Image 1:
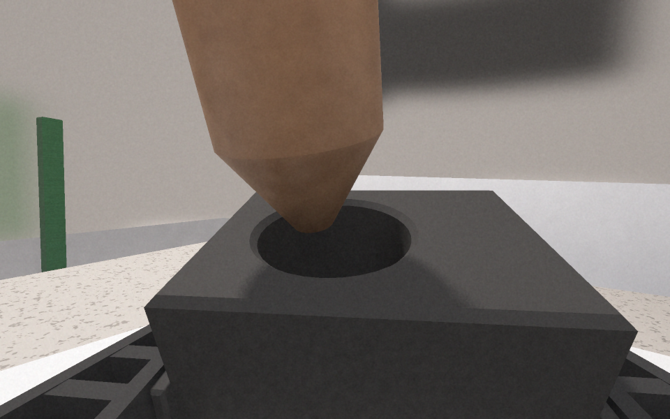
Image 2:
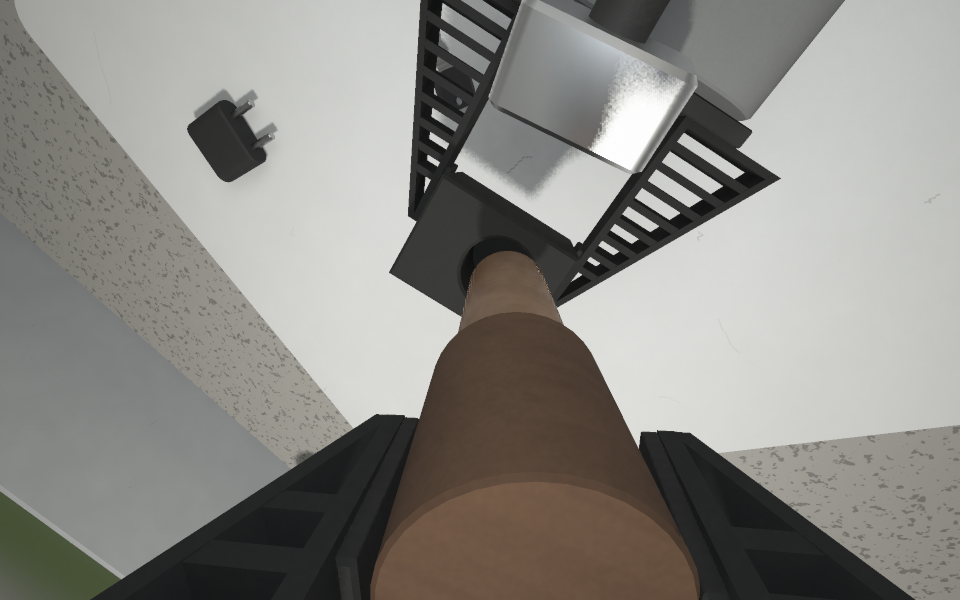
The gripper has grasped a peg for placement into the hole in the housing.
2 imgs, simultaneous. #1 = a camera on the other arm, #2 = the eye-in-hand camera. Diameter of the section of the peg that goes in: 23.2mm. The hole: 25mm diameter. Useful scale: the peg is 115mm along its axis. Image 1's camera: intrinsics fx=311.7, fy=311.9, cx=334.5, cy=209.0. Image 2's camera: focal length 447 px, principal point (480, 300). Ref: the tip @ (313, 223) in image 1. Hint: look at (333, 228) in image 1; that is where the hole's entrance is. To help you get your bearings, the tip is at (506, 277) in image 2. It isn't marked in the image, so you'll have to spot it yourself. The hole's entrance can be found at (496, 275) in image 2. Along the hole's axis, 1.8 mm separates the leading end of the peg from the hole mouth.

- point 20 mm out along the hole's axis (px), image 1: (328, 99)
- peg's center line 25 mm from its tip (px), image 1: (285, 45)
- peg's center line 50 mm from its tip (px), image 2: (510, 332)
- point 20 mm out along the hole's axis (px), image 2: (491, 291)
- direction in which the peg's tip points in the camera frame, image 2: [0.04, -0.30, 0.95]
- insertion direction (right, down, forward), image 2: [0.12, -0.29, 0.95]
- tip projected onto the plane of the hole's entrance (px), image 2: (506, 276)
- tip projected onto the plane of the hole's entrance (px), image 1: (314, 232)
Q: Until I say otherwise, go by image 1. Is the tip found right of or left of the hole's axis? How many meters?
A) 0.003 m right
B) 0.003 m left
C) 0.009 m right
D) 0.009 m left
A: B
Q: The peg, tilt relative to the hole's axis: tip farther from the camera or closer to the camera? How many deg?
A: farther, 1°
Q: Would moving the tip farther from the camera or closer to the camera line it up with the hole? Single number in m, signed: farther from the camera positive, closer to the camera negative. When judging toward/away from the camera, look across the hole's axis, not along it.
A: 0.001
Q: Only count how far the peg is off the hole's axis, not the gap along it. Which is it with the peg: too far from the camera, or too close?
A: Too close to the camera, 1 mm.
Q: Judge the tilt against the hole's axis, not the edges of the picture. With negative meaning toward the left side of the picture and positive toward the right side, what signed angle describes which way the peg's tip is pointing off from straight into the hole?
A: +4°
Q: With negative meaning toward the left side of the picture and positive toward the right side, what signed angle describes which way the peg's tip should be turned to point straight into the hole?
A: -4°
